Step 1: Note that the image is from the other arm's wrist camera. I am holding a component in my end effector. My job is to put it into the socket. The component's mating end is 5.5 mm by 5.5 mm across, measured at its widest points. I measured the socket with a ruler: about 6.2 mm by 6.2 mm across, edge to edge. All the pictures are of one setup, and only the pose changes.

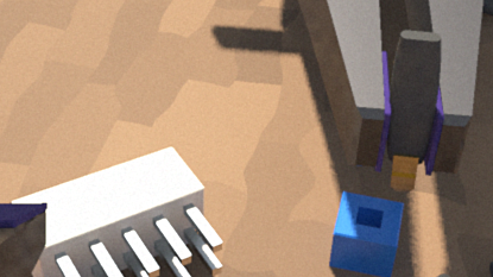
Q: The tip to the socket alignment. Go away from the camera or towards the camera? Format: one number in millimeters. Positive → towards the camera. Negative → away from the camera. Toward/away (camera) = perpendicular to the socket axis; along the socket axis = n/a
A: -0.2
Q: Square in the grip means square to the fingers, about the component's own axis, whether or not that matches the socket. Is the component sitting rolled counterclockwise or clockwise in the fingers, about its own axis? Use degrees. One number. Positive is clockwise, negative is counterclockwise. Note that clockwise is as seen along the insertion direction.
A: 7

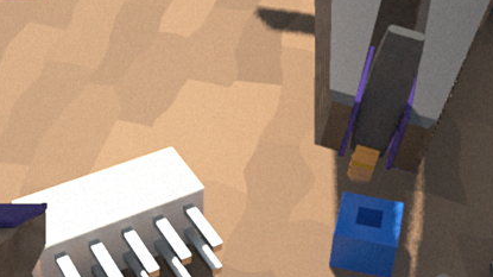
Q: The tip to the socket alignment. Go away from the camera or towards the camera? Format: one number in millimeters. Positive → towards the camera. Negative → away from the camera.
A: 4.2
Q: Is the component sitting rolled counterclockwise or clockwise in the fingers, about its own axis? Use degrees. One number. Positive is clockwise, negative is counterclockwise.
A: 0

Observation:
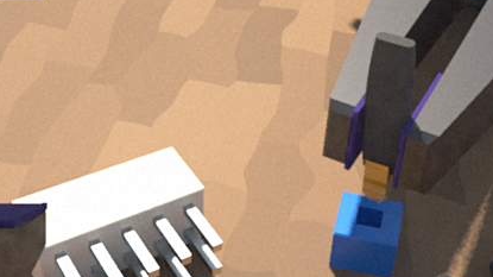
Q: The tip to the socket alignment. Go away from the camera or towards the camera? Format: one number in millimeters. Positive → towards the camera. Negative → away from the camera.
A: -5.1
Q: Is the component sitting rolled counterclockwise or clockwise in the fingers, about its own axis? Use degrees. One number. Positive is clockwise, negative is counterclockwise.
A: 0
